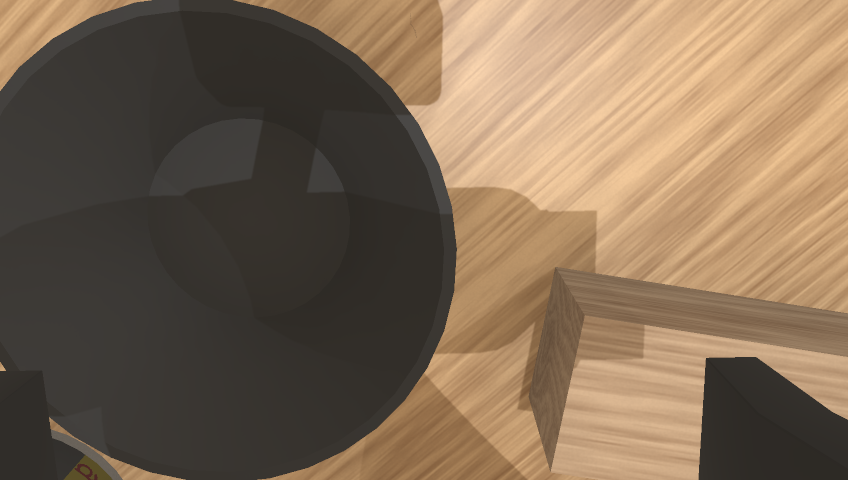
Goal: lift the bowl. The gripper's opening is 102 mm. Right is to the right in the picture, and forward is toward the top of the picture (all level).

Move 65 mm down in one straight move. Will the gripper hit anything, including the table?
No

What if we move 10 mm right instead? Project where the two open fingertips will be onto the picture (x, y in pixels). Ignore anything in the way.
[115, 439] and [765, 427]

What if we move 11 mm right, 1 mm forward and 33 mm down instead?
[186, 353] and [701, 343]
